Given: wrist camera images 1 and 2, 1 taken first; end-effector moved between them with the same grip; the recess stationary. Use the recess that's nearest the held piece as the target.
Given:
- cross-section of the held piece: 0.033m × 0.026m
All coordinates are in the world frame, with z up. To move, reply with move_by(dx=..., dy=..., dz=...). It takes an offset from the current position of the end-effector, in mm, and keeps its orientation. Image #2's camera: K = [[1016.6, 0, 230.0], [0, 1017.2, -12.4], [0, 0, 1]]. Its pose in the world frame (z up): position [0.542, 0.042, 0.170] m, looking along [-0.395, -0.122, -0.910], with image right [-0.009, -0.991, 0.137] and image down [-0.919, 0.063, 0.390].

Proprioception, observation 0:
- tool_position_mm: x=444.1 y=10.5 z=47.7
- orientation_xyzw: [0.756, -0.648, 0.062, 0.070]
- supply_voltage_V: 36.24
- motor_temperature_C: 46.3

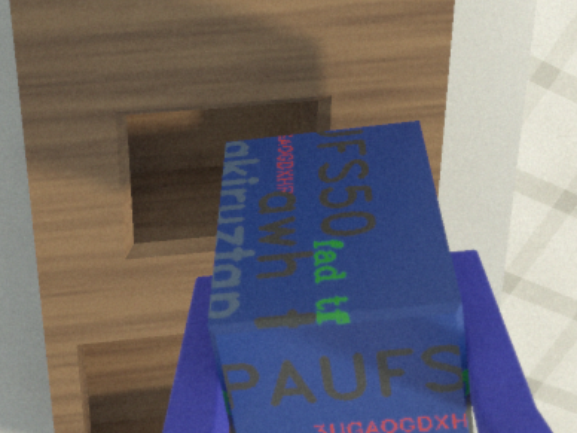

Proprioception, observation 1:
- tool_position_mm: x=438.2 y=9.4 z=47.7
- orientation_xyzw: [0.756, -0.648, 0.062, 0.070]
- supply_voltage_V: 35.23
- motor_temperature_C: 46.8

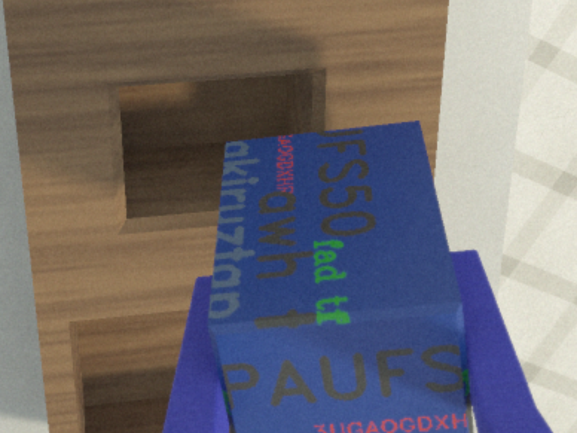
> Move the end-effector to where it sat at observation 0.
move_by(dx=5.9, dy=1.1, dz=0.0)
